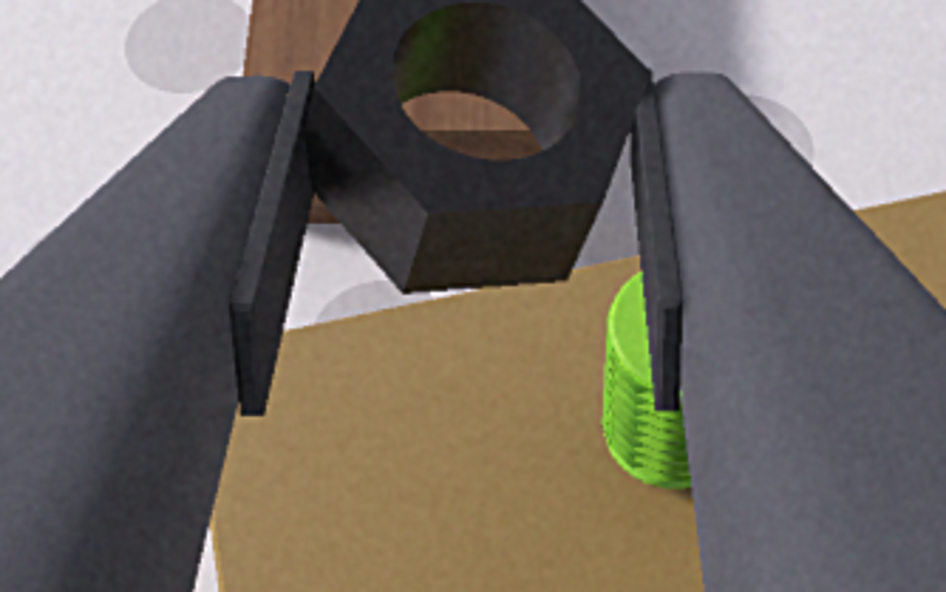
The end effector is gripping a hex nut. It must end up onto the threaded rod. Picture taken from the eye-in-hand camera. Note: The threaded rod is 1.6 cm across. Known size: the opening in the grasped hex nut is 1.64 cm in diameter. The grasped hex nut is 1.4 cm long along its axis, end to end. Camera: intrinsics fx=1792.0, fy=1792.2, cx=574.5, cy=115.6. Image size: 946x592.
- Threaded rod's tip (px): (684, 323)
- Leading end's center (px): (459, 165)
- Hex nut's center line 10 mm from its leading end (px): (479, 103)
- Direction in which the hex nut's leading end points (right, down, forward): [-0.23, 0.56, 0.79]
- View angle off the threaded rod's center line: 29°
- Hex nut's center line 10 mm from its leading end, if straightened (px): (454, 101)
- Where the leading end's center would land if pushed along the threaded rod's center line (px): (470, 309)

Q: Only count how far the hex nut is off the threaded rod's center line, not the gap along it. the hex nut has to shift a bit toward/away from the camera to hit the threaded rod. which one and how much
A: toward, 1.0 mm

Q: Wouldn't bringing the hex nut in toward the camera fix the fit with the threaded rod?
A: Yes

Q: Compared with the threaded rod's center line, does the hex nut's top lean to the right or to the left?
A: Right

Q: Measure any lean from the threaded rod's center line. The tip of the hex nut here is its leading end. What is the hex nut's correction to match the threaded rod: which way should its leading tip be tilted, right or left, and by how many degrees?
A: Right, 13 degrees
